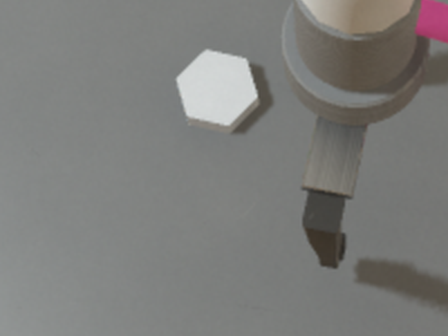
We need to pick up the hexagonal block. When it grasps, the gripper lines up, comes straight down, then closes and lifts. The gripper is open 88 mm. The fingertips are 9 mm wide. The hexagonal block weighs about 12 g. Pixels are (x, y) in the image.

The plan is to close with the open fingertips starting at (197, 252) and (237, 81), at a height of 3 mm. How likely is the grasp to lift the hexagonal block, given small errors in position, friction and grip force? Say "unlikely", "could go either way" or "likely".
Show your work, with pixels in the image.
Way in: a finger hits the hexagonal block at (229, 59).
Answer: unlikely
